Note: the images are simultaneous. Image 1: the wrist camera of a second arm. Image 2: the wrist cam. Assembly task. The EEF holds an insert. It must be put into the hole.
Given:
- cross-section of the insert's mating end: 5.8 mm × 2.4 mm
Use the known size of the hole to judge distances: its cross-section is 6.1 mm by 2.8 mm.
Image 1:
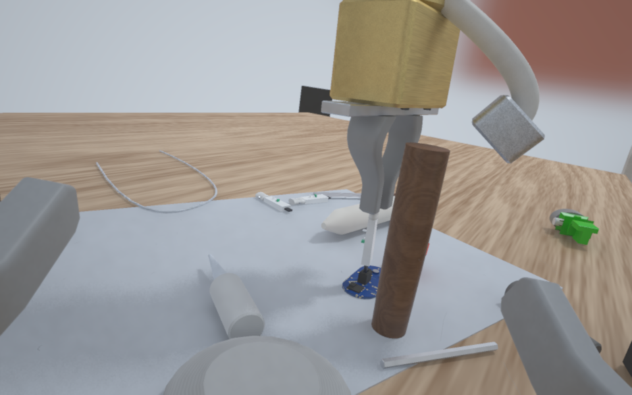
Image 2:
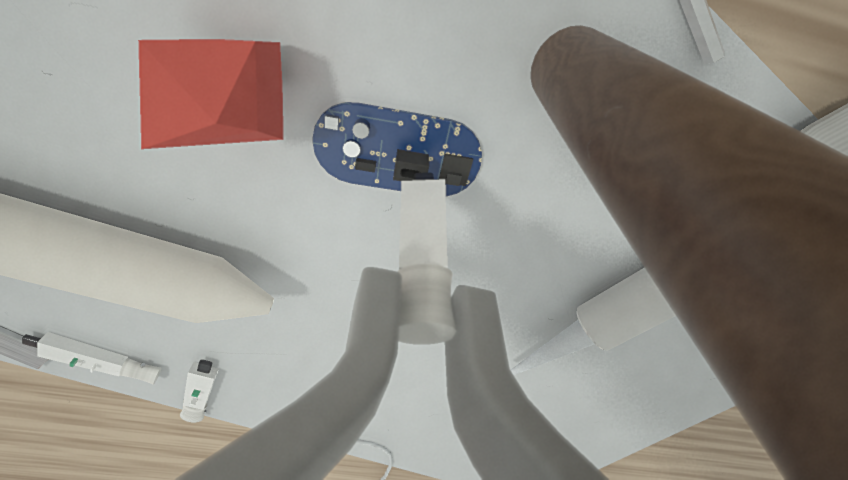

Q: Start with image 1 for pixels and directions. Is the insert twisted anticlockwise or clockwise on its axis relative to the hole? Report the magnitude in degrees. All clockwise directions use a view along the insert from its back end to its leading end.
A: 13° anticlockwise

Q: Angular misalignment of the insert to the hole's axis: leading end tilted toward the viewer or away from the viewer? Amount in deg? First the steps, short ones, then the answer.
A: If it were straight, the insert would be seen about 64° from end-on
It's seen about 64° from end-on
Its back end leans 64 - 64 = 0°
=> 0°

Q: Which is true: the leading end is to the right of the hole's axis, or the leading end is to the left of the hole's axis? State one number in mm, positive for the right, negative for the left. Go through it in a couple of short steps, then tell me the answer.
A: Leading end at (365, 271), hole at (365, 271)
Gap along the axis ≈ 1.9 mm
Pushed straight in, it lands at (364, 273)
Its miss has a component of 0.5 px to the left
Scale that way ≈ 1.42 px/mm
Offset = 0.5 / 1.42 = 0.4 mm
=> -0.4

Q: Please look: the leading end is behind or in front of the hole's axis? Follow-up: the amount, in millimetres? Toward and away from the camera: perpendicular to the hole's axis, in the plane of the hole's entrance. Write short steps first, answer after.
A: Image 1: leading end at (365, 271), hole at (365, 271)
Image 2: leading end at (423, 176), hole at (410, 173)
Let g be the gap along the axis, d the offset away from image 1's camera, and s the offset to the right in image 1
s ≈ -0.3 mm
In image 1 it looks 0.0 mm out along the axis: 0.9 g + 0.44 d = 0.0
In image 2 it looks 3.8 mm across the axis (right is positive): -0.97 d - 0.23 s = 3.8
Solving: g = 1.9 mm, d = -3.8 mm
=> 3.8 mm in front

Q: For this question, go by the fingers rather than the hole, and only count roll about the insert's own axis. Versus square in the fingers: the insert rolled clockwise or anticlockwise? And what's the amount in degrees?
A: 18° anticlockwise

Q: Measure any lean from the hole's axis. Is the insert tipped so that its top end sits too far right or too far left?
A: left

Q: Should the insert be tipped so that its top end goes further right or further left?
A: right
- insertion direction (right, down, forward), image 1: [-0.13, 0.95, 0.29]
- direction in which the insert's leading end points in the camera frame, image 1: [-0.10, 0.95, 0.28]
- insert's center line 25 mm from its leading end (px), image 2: (423, 229)
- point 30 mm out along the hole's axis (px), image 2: (407, 235)
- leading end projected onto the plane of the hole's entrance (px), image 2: (423, 173)
